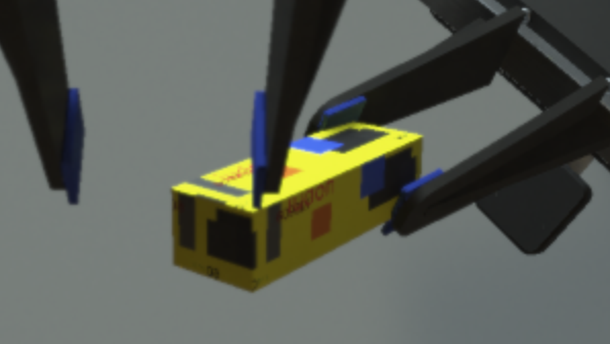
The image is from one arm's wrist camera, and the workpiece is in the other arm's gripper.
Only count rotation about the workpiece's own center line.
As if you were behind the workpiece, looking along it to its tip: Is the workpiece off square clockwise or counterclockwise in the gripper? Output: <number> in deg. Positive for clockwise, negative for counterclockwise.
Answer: 29
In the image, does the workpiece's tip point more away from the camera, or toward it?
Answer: Toward
